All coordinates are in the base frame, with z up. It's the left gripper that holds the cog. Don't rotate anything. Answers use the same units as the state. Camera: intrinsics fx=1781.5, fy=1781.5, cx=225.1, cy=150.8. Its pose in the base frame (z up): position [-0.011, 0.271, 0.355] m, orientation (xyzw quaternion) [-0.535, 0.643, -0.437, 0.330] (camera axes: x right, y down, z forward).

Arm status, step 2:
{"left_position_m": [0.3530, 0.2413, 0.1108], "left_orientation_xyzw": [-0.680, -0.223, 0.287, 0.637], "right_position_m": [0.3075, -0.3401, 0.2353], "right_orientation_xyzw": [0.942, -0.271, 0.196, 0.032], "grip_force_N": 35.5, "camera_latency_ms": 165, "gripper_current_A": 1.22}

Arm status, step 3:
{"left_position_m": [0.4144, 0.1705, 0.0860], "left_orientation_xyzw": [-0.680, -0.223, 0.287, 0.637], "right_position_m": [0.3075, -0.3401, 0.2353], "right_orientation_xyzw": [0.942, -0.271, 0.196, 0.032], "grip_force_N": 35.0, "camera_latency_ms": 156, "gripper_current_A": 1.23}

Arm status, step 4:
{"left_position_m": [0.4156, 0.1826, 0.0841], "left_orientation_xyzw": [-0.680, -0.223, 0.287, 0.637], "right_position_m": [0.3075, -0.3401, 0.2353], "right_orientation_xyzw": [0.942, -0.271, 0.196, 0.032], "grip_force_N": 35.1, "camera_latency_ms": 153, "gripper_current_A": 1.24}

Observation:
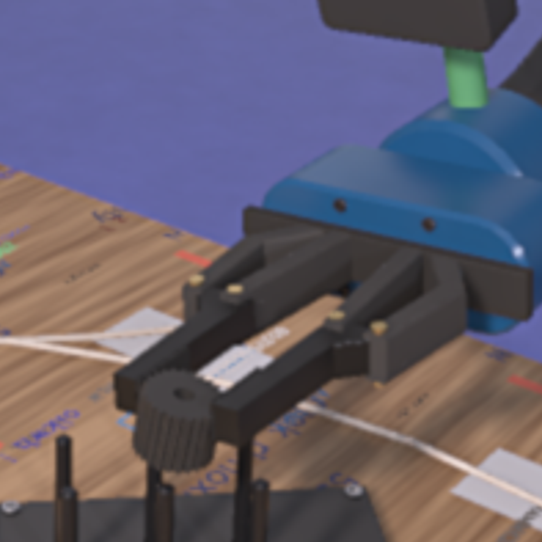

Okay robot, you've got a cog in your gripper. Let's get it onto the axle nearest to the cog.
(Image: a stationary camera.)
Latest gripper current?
1.24 A
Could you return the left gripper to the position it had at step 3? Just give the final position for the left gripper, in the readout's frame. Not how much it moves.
[0.4144, 0.1705, 0.0860]
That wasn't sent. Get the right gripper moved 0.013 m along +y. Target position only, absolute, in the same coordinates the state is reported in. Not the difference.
[0.3075, -0.3271, 0.2353]
